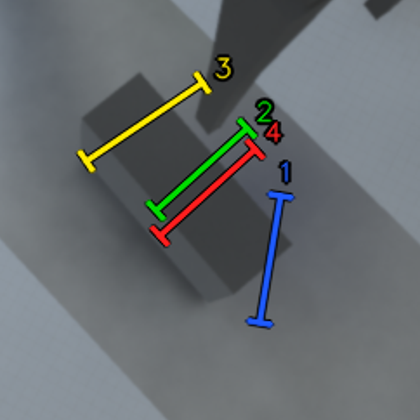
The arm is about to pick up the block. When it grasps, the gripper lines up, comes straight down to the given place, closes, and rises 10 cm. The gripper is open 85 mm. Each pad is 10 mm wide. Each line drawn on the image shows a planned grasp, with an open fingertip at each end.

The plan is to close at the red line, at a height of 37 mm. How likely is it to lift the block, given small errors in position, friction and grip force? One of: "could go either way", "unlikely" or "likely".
likely
